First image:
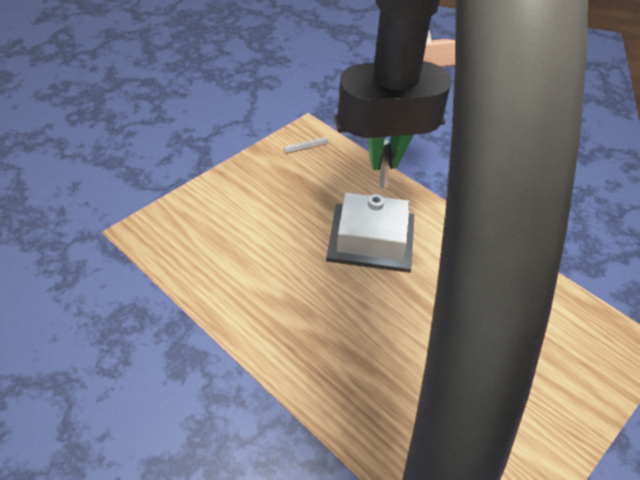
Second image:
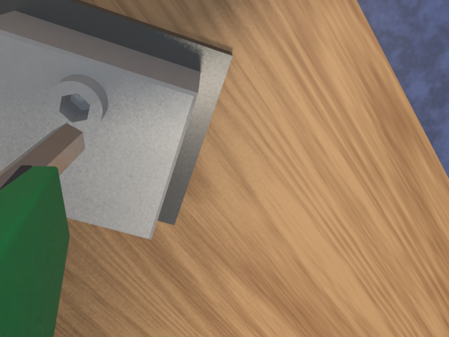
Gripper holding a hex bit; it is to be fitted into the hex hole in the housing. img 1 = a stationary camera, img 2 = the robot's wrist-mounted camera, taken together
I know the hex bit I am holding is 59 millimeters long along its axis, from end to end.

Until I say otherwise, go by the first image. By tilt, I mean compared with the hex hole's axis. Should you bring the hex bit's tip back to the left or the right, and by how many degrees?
The left, 5.9°
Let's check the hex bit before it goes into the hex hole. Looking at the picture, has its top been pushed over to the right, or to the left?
Left
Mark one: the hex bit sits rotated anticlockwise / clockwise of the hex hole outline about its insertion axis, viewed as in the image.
anticlockwise
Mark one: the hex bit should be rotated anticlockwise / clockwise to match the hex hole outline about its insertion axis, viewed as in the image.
clockwise
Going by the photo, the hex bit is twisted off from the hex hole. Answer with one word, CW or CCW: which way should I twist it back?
CW
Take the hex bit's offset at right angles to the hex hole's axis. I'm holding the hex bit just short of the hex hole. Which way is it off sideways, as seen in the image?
Right.
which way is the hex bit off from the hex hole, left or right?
right
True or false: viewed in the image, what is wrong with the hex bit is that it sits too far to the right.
True
